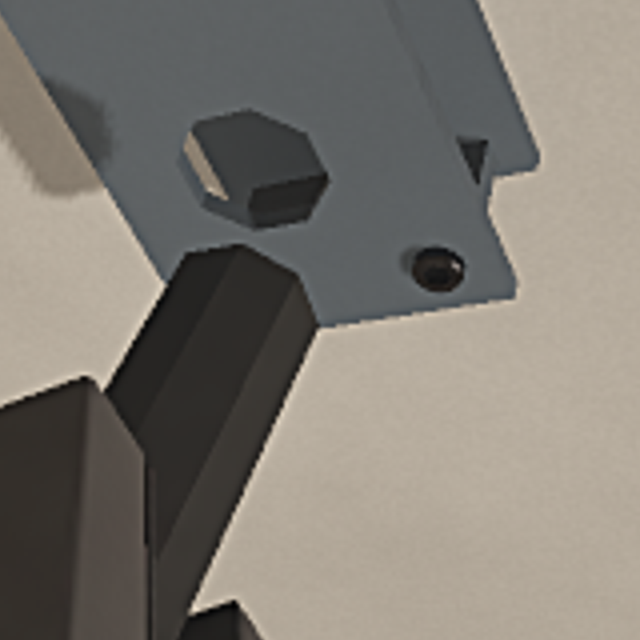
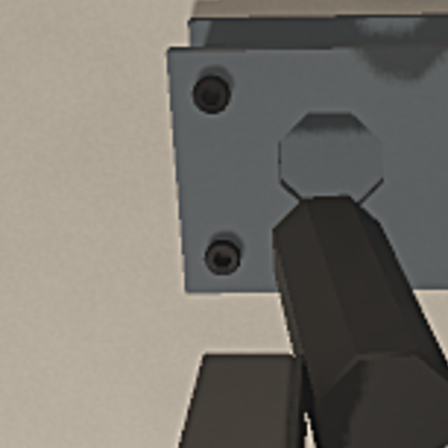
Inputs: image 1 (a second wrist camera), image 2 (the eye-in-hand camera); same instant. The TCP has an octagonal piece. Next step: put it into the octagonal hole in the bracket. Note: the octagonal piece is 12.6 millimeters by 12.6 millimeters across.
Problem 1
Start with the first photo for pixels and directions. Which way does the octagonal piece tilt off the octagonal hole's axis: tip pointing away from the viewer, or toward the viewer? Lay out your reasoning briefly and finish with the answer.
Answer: If it were straight, the octagonal piece would be seen about 47° from end-on
It's seen about 39° from end-on
Its back end leans 47 - 39 = 8° toward the viewer, so its tip points away from the viewer
Final answer: away
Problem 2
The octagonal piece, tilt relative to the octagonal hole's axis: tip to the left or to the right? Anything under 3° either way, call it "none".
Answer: right
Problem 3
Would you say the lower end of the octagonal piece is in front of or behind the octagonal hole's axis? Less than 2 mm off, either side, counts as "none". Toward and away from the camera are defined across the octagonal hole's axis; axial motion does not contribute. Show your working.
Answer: The first photo: tip at (241, 308), octagonal hole at (252, 172)
The second photo: tip at (326, 245), octagonal hole at (330, 163)
Let g be the gap along the axis, d the offset away from the first photo's camera, and s the offset to the right in the first photo
s ≈ 3.0 mm
In the first photo it looks 11.0 mm out along the axis: 0.67 g + 0.74 d - 0.01 s = 11.0
In the second photo it looks 0.6 mm across the axis (right is positive): -0.86 d - 0.51 s = 0.6
Solving: g = 19.2 mm, d = -2.5 mm
Final answer: in front
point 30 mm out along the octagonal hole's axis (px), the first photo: (168, 409)
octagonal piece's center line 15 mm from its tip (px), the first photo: (184, 417)
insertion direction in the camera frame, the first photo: [0.27, -0.70, 0.66]
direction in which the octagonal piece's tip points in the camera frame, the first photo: [0.35, -0.57, 0.74]
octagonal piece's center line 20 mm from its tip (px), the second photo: (352, 318)
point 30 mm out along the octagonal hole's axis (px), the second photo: (320, 250)
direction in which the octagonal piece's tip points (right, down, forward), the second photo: [-0.17, -0.36, 0.92]
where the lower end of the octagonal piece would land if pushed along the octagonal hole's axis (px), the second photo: (332, 191)
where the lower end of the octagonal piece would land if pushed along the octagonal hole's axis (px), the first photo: (290, 163)
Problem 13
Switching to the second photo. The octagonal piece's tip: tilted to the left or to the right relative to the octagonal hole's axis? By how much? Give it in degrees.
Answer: 10° left
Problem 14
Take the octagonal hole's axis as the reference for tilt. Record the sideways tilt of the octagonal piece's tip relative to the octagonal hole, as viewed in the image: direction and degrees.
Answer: Left, 10°
